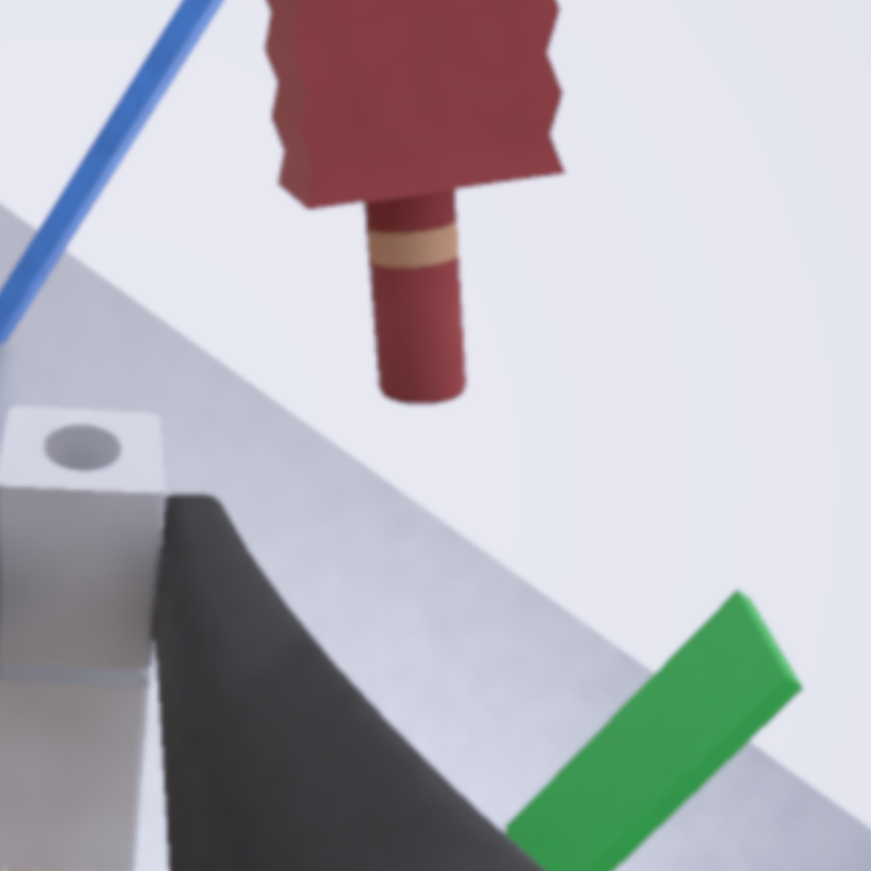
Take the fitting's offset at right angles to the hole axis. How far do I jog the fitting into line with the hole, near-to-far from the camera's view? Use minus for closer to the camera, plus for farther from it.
+5.3 mm

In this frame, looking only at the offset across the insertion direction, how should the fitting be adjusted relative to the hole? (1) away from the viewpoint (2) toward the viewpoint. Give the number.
1

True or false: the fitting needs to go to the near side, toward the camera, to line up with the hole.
False

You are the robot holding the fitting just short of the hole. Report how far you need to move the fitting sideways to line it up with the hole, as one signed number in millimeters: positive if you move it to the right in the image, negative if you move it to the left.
-30.4 mm

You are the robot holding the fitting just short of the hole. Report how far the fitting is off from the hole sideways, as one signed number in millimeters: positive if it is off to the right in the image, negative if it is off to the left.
+30.4 mm

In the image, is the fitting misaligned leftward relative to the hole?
No

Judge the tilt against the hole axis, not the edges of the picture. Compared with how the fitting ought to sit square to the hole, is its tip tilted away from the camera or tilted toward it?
Toward it

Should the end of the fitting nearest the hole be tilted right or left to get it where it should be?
left
